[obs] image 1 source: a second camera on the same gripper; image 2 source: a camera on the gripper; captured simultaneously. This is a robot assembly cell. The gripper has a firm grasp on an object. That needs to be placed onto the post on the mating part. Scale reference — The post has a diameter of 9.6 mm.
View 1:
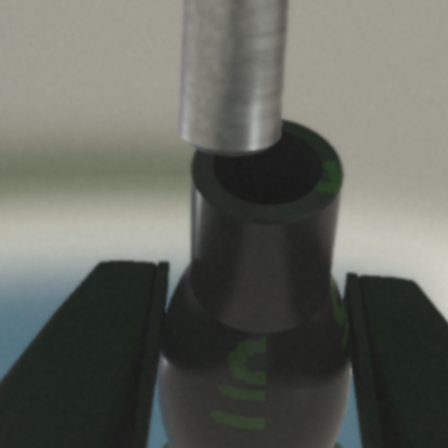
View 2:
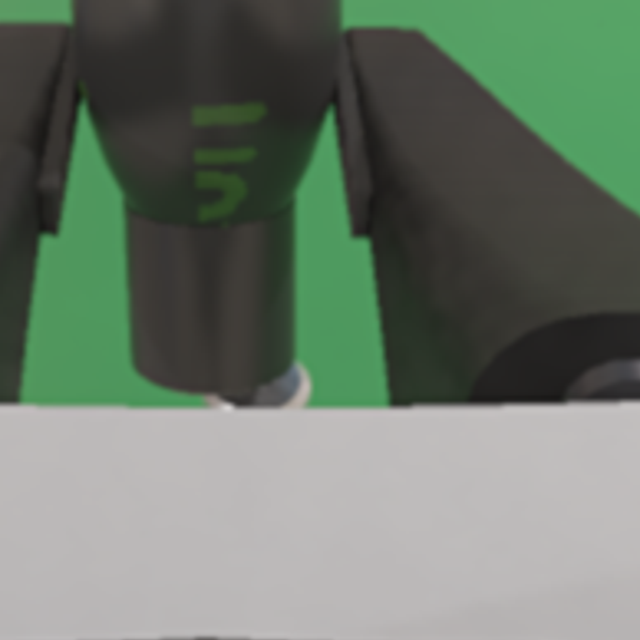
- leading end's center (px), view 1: [267, 165]
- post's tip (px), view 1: [229, 139]
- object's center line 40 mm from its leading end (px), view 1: [250, 414]
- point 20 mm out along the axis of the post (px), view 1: [219, 328]
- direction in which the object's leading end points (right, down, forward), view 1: [0.04, -0.84, -0.55]
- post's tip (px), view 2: [255, 379]
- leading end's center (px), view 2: [213, 358]
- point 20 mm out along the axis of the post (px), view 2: [258, 210]
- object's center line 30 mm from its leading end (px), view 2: [206, 23]
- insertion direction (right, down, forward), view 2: [-0.06, 0.79, 0.61]
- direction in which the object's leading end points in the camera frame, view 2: [-0.02, 0.95, 0.30]
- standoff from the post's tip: 2.5 mm
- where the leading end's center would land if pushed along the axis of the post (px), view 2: [213, 377]
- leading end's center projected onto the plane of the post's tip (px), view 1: [269, 140]
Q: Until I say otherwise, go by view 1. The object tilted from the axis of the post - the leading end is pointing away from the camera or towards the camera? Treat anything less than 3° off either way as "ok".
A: towards
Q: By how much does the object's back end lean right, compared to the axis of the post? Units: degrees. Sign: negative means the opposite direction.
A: 0
